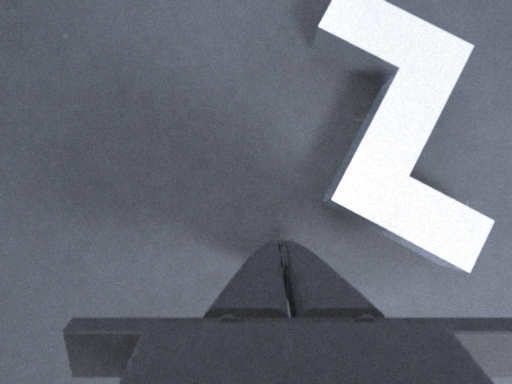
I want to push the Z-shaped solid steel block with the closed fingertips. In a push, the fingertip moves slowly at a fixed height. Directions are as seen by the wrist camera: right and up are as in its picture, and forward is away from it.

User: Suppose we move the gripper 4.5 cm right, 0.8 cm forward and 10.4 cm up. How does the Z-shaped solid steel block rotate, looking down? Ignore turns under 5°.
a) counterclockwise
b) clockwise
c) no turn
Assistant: b

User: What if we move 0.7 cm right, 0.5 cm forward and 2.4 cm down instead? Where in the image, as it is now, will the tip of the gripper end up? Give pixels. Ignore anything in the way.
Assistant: [297, 313]

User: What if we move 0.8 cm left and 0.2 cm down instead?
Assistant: [260, 261]
